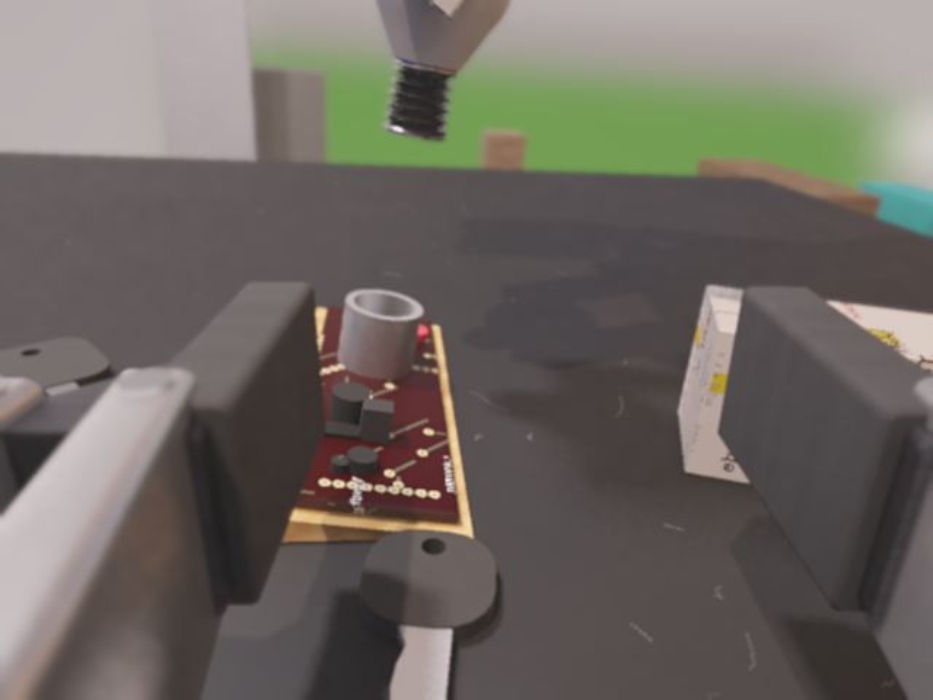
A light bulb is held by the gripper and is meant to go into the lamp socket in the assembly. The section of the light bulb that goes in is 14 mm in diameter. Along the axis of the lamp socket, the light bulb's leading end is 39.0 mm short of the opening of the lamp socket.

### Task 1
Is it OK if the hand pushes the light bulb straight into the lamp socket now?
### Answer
Yes. It's lined up and straight, so push it straight in.
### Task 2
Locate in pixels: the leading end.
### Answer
(414, 134)
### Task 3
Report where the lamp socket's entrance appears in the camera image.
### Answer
(384, 304)
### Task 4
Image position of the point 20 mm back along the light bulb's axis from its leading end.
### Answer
(432, 31)
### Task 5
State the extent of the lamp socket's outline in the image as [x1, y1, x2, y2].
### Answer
[353, 292, 415, 317]
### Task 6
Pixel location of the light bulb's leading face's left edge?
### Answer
(382, 127)
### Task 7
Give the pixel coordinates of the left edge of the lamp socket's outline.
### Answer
(353, 298)
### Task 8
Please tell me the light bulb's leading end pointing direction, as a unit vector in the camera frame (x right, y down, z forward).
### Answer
[-0.21, 0.89, 0.40]
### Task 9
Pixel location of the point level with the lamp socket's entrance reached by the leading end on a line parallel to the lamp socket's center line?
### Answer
(385, 304)
